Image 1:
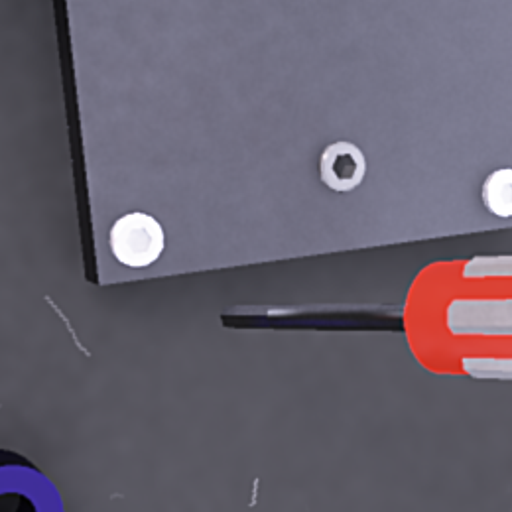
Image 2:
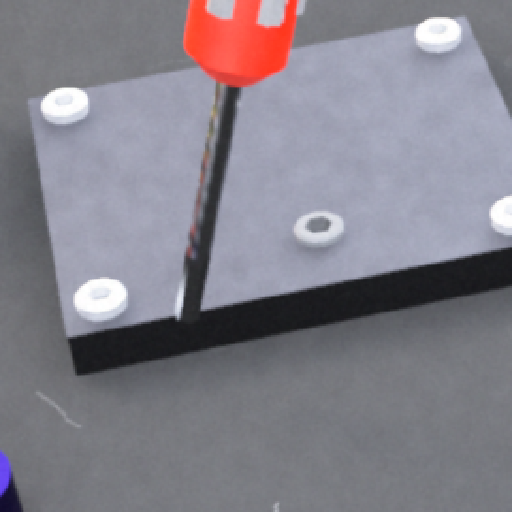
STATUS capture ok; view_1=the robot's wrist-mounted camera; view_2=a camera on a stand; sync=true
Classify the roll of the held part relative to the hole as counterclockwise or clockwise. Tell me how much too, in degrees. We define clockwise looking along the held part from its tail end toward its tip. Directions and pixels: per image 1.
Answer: 18° clockwise
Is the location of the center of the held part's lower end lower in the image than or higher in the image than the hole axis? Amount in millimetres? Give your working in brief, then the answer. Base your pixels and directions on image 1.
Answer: Tip at (228, 317), hole at (344, 166)
Gap along the axis ≈ 2.9 mm
Pushed straight in, it lands at (220, 314)
Its miss has a component of 166.6 px down in the image
Scale that way ≈ 7.1 px/mm
Offset = 166.6 / 7.1 = 23.5 mm
So: 23.5 mm lower
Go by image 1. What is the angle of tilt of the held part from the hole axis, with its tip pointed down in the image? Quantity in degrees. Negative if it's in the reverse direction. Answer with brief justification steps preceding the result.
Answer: Tip at (228, 317)
30 mm back along its center line: (385, 317)
If it were straight, that would be at (321, 348)
The difference has a component of 38.6 px up in the image
At about 8.42 px/mm, that's 38.6 / 8.42 = 4.6 mm
Its tail end leans asin(4.6 / 30) = 9° that way, so its tip points down in the image
So: 9
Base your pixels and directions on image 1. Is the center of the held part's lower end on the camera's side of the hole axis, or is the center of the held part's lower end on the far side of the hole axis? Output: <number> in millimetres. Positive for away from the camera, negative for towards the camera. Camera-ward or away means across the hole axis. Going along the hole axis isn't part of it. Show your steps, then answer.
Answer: Image 1: tip at (228, 317), hole at (344, 166)
Image 2: tip at (186, 317), hole at (318, 224)
Let g be the gap along the axis, d the offset away from image 1's camera, and s the offset downward in image 1
s ≈ 23.5 mm
In image 1 it looks -15.0 mm out along the axis: 0.44 g + 0.89 d - 0.13 s = -15.0
In image 2 it looks -9.6 mm out along the axis: 0.81 g - 0.11 d - 0.58 s = -9.6
Solving: g = 3.0 mm, d = -14.9 mm
So: -14.9
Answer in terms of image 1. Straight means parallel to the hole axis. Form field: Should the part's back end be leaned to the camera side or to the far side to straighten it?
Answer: The back end should be leaned 17° to the camera side.
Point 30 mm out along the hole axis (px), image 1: (451, 171)
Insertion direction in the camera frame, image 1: [-0.45, -0.12, 0.88]
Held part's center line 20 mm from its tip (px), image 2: (210, 186)
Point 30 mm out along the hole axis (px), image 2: (291, 42)
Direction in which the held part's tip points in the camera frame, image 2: [-0.23, 0.81, 0.53]
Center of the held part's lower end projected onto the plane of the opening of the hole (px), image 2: (190, 334)
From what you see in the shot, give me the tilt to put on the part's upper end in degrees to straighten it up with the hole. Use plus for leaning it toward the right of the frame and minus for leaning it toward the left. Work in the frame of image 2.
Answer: -18°
